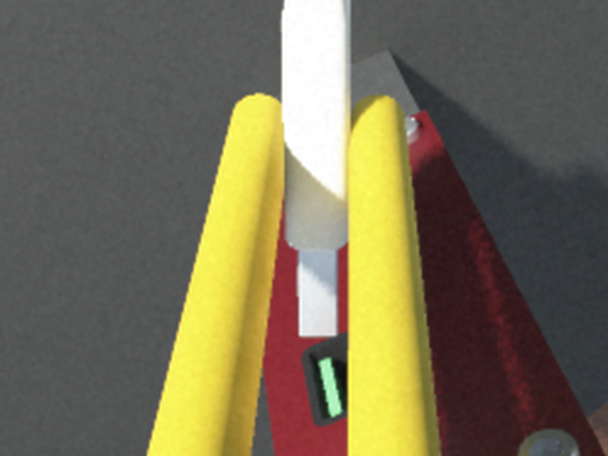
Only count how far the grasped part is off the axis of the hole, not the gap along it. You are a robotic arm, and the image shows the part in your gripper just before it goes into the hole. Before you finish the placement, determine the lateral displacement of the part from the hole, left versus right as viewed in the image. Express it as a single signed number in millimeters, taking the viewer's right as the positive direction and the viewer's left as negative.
+1.6 mm
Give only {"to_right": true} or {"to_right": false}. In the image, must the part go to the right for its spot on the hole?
{"to_right": false}
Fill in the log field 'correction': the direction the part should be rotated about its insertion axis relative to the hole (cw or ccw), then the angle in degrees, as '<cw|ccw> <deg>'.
ccw 9
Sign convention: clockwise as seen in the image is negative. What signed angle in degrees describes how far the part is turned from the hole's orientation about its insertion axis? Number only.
-9
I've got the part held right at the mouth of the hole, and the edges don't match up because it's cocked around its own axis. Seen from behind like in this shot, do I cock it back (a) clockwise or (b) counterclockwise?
b
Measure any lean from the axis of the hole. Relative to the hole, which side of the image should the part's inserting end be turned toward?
Right
